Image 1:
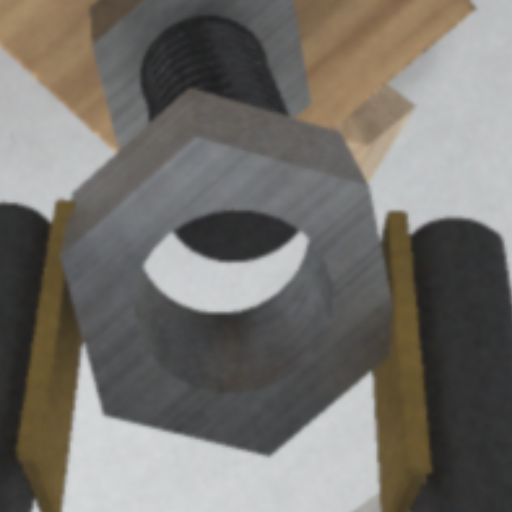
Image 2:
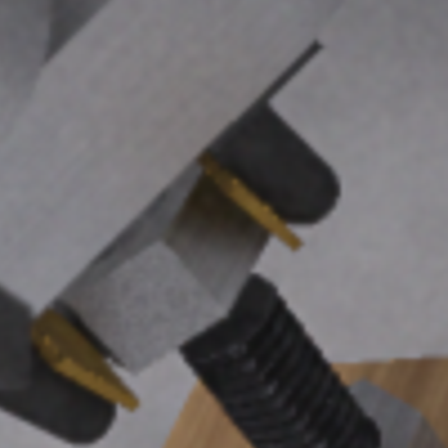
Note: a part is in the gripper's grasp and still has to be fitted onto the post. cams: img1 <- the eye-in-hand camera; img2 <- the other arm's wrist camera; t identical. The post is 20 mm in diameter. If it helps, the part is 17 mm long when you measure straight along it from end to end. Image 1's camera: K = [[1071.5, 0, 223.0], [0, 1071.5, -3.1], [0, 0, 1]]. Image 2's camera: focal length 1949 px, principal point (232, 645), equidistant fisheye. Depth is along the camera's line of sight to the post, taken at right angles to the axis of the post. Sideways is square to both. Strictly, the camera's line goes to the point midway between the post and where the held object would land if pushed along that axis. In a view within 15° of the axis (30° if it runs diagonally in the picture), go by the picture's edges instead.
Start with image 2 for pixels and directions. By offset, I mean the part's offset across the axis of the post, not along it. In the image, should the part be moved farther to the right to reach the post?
Yes
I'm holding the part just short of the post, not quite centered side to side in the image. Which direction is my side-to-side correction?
Rightward.
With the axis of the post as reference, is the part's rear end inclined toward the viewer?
No
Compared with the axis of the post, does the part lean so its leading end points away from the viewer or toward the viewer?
Toward
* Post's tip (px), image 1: (240, 200)
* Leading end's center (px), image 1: (222, 233)
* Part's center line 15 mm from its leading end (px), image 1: (232, 293)
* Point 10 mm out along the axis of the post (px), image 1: (253, 245)
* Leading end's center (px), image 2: (182, 294)
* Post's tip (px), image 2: (221, 313)
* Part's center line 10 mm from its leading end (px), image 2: (144, 252)
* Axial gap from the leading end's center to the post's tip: 7.4 mm
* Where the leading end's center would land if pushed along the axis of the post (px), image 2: (205, 324)
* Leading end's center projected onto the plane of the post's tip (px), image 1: (214, 200)
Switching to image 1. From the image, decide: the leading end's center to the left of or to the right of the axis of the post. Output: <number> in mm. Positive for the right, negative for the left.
-3.1
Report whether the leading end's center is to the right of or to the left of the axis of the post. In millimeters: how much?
Left, 3.1 mm
